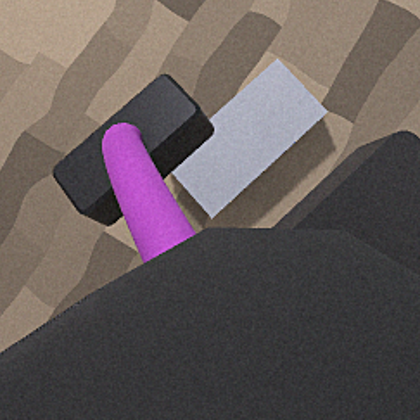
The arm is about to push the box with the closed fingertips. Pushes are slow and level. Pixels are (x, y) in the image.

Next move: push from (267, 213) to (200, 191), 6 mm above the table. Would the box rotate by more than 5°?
Yes
